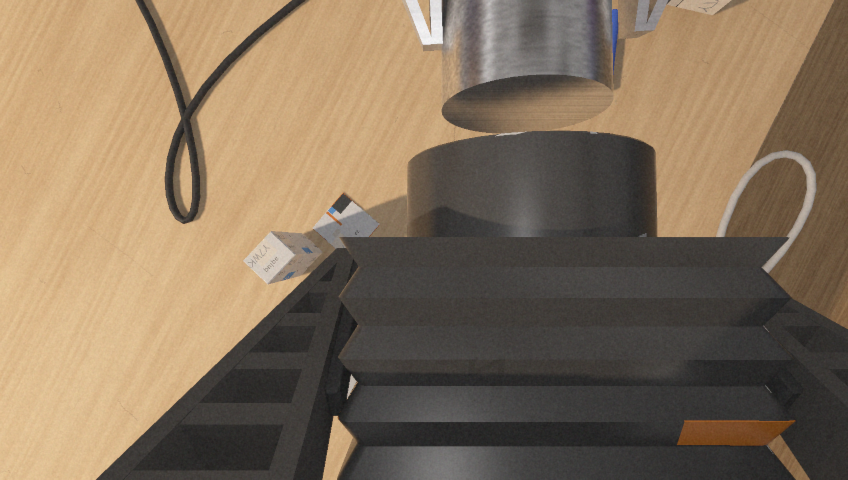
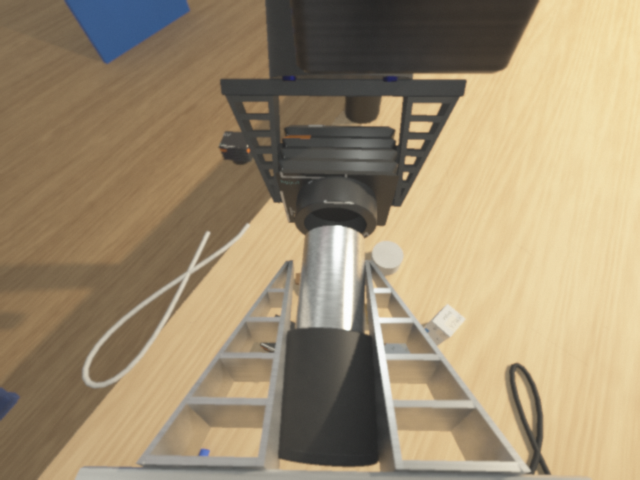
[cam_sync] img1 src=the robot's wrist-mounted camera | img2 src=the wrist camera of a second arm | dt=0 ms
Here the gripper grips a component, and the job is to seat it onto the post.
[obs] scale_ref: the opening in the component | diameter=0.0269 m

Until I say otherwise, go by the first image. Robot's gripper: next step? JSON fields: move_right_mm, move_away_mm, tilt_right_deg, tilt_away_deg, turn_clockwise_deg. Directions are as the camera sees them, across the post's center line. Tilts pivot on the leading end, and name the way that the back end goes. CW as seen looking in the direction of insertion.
{"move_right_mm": 0.1, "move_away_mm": -0.5, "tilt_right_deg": 0, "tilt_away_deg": 0, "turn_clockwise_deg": 0}
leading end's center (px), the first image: (523, 164)
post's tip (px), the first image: (523, 109)
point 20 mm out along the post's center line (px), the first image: (524, 241)
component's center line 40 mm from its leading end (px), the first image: (525, 431)
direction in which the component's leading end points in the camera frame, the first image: [0.00, -1.00, 0.04]
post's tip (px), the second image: (334, 241)
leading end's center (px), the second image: (335, 225)
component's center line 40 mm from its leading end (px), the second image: (338, 155)
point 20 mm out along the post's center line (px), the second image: (336, 201)
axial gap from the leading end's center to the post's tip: 8.2 mm
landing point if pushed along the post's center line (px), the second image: (334, 242)
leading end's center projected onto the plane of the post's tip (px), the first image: (522, 111)
